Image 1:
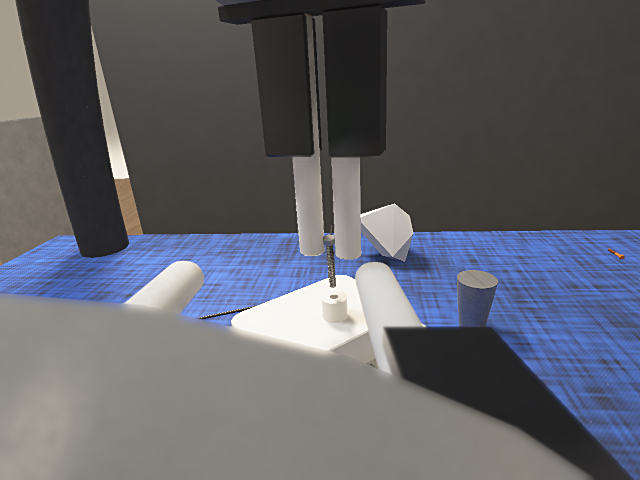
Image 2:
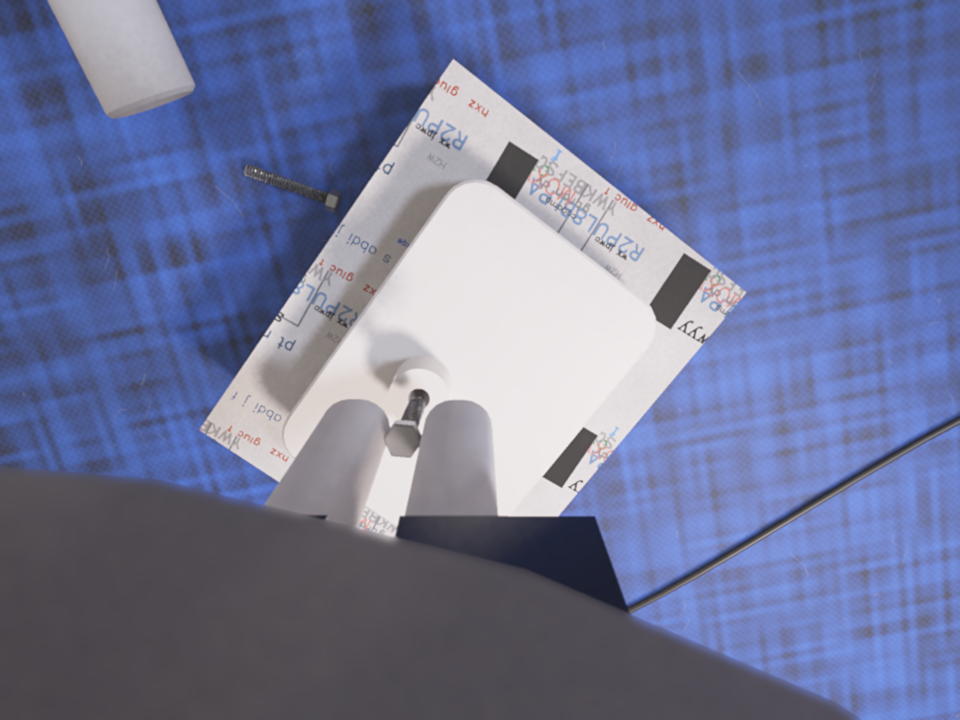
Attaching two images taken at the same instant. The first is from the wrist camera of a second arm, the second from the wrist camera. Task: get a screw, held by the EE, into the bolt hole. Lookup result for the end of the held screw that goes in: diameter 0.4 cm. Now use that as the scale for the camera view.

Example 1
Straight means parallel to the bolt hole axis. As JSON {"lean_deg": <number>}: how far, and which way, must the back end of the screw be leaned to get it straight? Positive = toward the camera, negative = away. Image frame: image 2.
{"lean_deg": -5}

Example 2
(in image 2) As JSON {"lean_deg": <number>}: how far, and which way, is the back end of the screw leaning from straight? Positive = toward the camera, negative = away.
{"lean_deg": 5}

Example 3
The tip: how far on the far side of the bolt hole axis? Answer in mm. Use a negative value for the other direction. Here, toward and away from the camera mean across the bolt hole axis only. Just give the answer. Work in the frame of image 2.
-0.8

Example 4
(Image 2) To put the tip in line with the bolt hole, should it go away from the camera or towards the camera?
Away

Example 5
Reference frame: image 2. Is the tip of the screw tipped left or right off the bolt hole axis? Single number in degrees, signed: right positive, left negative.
2

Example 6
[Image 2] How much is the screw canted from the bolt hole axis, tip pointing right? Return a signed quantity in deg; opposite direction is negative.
2
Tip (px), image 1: [332, 286]
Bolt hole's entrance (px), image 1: [334, 296]
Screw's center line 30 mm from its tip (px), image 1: [329, 238]
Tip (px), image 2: [416, 405]
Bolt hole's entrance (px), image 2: [419, 398]
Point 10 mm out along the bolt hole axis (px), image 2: [415, 412]
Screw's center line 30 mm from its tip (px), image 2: [402, 440]
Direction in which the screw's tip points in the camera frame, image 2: [0.00, -0.15, 0.99]
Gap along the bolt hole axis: 7.2 mm
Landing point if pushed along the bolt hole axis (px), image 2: [419, 395]
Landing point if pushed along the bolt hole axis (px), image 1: [333, 297]

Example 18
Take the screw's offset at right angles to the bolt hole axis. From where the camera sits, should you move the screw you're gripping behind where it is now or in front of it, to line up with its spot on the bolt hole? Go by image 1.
Behind

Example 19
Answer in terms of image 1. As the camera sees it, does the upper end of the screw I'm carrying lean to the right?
No

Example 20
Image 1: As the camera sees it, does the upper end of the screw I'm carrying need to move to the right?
Yes

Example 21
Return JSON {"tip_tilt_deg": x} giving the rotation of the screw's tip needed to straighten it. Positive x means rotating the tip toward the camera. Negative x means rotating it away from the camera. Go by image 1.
{"tip_tilt_deg": 5}
